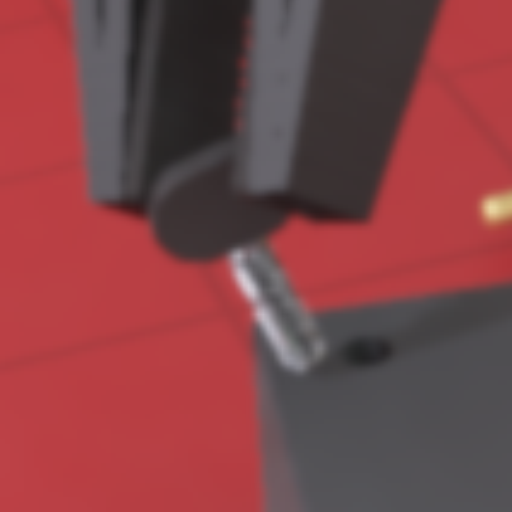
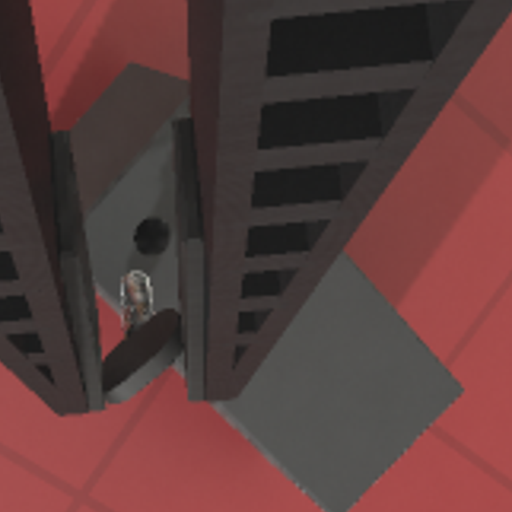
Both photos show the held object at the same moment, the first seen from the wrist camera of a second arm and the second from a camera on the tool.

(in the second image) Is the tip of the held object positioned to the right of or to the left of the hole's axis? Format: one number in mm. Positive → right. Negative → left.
-2.8
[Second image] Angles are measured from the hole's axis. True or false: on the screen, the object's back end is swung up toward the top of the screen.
False
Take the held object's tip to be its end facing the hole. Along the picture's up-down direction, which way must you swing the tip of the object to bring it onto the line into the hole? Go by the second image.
Downward
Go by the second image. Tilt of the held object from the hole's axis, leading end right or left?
right
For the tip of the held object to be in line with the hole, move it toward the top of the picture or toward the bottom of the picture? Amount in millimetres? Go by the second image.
5.5 mm up
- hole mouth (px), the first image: (365, 351)
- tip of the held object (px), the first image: (304, 356)
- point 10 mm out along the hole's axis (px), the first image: (361, 260)
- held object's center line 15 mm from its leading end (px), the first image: (240, 232)
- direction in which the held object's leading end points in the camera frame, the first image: [0.49, 0.68, 0.54]
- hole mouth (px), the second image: (152, 237)
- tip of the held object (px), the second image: (135, 284)
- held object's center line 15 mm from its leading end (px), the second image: (140, 342)
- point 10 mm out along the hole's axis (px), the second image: (176, 253)
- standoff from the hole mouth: 1.9 mm
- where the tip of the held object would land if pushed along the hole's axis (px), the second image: (131, 281)
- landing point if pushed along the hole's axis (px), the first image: (305, 372)
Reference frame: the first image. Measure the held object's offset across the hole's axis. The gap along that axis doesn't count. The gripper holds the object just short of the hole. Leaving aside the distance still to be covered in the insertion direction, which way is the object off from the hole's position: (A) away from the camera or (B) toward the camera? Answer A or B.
B
